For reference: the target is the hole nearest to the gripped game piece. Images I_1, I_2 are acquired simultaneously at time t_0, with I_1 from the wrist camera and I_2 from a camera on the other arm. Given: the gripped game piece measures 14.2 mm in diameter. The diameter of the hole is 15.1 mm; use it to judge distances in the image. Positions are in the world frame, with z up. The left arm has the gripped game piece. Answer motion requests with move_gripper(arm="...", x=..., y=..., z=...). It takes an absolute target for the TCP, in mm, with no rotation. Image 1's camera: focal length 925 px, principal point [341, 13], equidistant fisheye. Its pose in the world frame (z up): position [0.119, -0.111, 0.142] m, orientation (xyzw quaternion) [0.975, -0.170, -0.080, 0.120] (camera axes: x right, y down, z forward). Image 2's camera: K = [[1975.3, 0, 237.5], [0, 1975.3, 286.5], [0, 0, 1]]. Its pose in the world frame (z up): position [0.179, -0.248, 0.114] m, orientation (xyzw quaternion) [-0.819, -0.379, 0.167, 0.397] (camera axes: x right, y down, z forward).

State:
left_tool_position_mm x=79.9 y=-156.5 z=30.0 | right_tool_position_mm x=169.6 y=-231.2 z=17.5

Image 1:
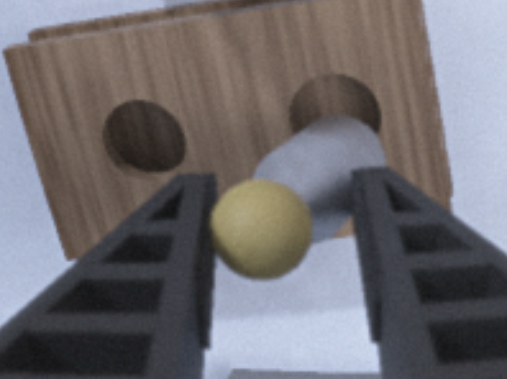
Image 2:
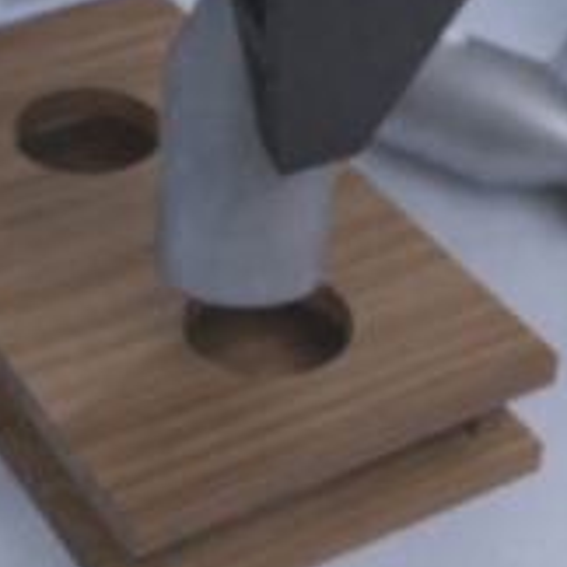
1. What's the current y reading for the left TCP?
-156.5
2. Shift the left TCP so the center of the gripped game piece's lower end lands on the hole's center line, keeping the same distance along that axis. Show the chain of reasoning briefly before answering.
Now at x=79.9 y=-156.5 z=30.0
Move by x=-0.5 y=4.1 z=0.0
x: 79.9 - 0.5 = 79.4
y: -156.5 + 4.1 = -152.4
z: 30.0 + 0.0 = 30.0
So: move_gripper(arm="left", x=79.4, y=-152.4, z=30.0)
